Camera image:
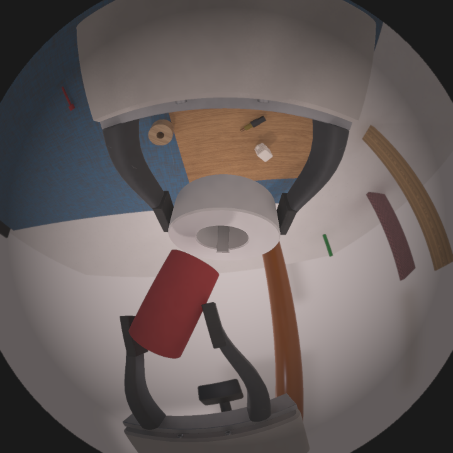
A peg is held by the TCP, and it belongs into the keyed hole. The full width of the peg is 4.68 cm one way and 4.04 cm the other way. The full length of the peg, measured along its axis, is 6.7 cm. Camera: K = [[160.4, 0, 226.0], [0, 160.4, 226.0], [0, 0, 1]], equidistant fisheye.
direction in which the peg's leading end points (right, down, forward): [0.38, -0.78, 0.49]
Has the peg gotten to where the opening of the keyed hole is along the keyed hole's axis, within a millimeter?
no
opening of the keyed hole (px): [222, 239]
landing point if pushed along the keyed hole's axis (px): [197, 240]
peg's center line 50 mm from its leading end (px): [164, 323]
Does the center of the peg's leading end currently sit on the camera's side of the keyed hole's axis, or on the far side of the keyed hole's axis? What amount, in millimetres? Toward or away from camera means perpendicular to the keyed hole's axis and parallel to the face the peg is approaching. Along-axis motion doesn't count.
far side, 4.6 mm
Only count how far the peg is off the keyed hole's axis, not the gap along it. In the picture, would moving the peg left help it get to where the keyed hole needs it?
No
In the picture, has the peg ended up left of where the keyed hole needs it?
Yes
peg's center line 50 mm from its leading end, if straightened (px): [189, 331]
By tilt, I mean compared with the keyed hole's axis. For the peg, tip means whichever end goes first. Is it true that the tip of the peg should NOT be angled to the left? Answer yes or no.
no
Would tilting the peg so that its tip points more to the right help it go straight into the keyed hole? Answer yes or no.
no
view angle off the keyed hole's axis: 64°
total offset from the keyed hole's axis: 20.1 mm
